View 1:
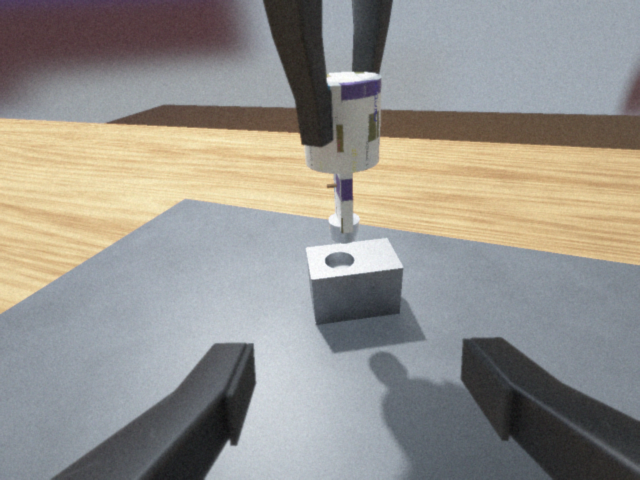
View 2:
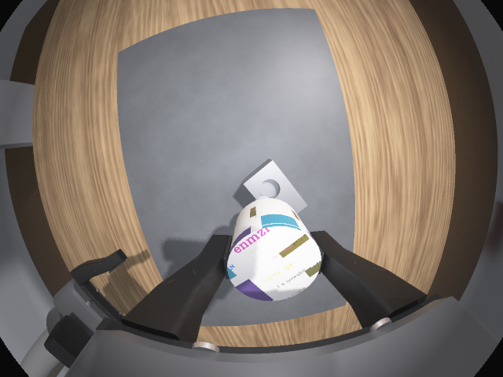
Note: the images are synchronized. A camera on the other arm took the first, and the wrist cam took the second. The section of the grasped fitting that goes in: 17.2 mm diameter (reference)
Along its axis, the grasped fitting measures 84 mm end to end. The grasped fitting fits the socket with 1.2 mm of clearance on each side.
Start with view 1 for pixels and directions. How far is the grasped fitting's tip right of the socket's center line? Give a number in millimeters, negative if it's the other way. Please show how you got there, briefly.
Tip at [344, 236], socket at [339, 260]
Gap along the axis ≈ 24.5 mm
Pushed straight in, it lands at [345, 270]
Its miss has a component of 5.6 px right
Scale that way ≈ 1.6 px/mm
Offset = 5.6 / 1.6 = 3.5 mm
Answer: 3.5
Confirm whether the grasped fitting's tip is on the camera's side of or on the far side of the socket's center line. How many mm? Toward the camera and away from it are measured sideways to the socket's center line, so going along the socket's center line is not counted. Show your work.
View 1: tip at [344, 236], socket at [339, 260]
View 2: tip at [263, 206], socket at [269, 189]
Let g be the gap along the axis, d the offset away from view 1's camera, and s the offset to the right in view 1
s ≈ 3.5 mm
In view 1 it looks 13.7 mm out along the axis: 0.82 g + 0.58 d - 0.01 s = 13.7
In view 2 it looks -10.4 mm across the axis (right is positive): 1.0 d + 0.1 s = -10.4
Solving: g = 24.4 mm, d = -10.8 mm
Answer: Camera's side, 10.8 mm
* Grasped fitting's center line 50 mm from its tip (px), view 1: [341, 151]
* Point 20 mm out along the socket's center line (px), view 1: [338, 233]
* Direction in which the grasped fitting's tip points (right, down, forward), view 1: [0.06, 0.85, 0.53]
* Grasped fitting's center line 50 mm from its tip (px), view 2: [268, 232]
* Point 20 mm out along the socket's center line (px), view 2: [272, 194]
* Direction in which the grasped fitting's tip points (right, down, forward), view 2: [0.00, -0.18, 0.98]
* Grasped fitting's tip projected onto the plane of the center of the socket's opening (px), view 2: [261, 198]
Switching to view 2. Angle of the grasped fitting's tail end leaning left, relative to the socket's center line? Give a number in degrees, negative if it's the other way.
0
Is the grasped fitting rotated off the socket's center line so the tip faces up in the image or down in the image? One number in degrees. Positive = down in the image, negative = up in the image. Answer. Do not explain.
0
